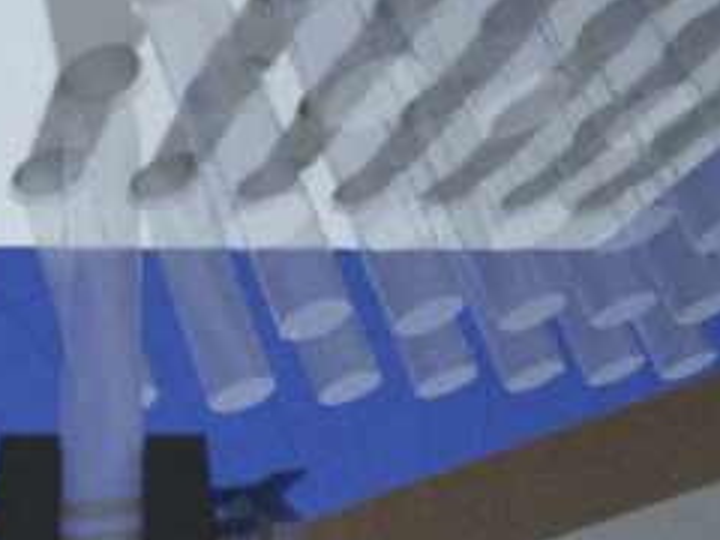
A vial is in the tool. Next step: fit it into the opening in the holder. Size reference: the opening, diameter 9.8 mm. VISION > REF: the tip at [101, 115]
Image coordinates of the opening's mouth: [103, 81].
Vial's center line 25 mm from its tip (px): [101, 304]
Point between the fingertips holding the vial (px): [101, 457]
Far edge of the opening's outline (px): [111, 106]
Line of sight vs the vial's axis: 52°
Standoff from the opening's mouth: 0.2 cm
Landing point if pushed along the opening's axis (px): [96, 99]
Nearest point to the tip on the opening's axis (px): [109, 98]

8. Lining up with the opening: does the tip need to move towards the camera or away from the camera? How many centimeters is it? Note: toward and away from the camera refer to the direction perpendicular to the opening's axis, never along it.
0.2 cm towards

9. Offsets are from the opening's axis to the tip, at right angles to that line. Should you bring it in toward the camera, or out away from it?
In toward the camera

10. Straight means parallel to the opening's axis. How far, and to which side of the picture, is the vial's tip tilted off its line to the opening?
16° to the right

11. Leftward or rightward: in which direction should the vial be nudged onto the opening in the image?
Rightward
